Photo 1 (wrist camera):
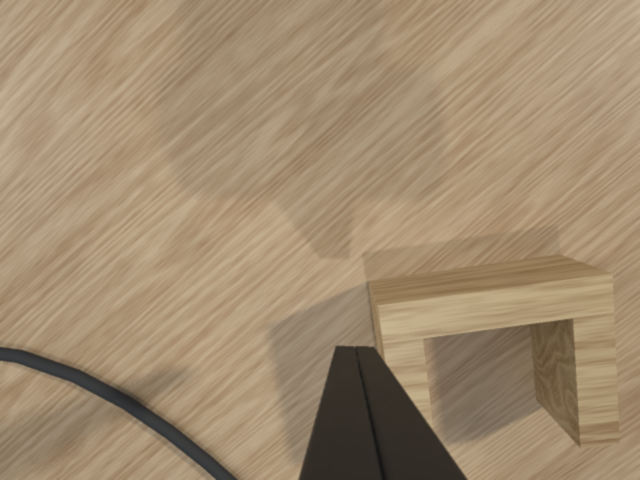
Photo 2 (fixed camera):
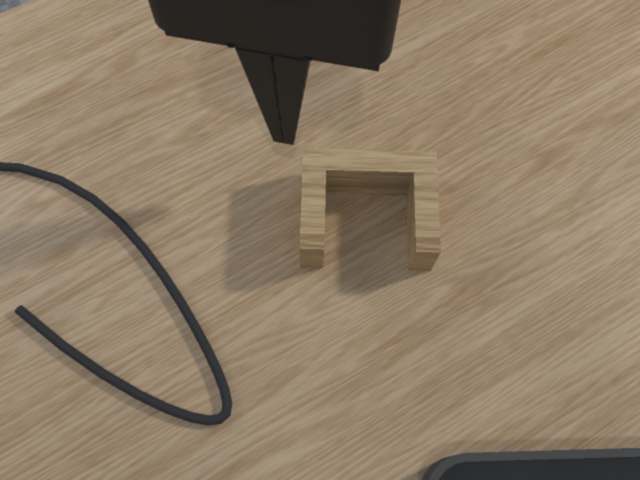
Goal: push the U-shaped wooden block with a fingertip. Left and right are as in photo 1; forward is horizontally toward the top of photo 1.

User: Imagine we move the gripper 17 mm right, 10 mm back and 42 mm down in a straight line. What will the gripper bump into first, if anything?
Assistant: The U-shaped wooden block
